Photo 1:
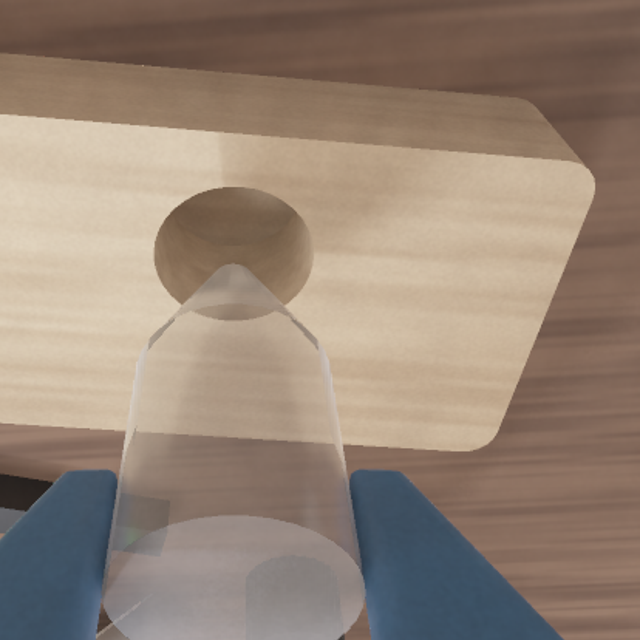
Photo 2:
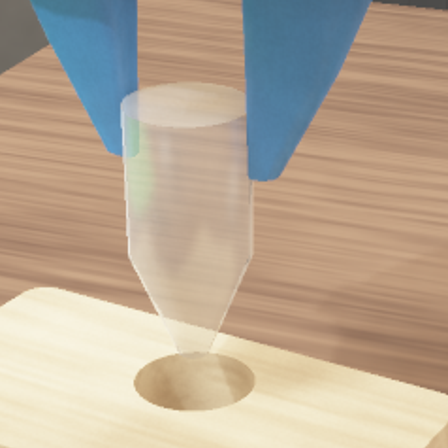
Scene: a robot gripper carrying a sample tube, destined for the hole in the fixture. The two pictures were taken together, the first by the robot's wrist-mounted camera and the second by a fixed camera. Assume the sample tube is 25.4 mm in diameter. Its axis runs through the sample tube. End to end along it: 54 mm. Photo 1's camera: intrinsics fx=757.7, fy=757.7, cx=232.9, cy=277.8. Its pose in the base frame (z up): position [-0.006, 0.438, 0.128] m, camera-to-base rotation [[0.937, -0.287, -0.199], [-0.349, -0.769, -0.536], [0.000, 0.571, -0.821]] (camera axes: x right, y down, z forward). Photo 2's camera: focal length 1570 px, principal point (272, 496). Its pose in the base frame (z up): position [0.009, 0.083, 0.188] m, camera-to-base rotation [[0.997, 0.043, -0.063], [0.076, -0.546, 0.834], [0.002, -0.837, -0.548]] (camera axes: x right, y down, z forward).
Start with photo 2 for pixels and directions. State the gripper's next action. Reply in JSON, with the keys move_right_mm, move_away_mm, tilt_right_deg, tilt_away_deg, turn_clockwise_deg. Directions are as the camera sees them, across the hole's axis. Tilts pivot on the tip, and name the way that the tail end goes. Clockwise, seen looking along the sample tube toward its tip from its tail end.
{"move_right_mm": 0.0, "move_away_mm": -0.3, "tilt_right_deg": 0, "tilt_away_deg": 0, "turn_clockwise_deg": 0}
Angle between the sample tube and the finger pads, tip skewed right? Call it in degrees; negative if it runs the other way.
0
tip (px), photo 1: (232, 280)
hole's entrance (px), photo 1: (233, 257)
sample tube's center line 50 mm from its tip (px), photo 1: (233, 567)
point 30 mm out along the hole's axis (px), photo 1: (233, 385)
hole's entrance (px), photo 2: (194, 380)
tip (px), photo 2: (193, 351)
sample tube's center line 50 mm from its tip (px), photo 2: (187, 121)
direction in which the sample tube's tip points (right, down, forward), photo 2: [0.00, 0.84, 0.55]
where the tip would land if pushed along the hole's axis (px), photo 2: (194, 380)
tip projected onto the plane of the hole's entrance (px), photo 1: (233, 256)
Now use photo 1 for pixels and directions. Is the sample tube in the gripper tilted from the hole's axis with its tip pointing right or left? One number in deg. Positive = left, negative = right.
0
